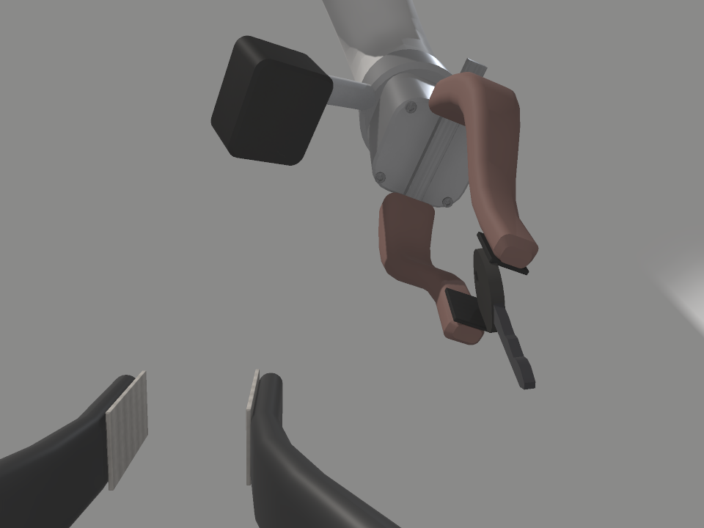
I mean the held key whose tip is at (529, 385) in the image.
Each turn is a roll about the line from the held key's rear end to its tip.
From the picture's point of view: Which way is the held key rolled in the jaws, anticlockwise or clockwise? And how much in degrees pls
31 deg anticlockwise
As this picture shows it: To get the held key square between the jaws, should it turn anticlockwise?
No
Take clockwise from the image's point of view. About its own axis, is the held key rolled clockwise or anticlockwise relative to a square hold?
Anticlockwise
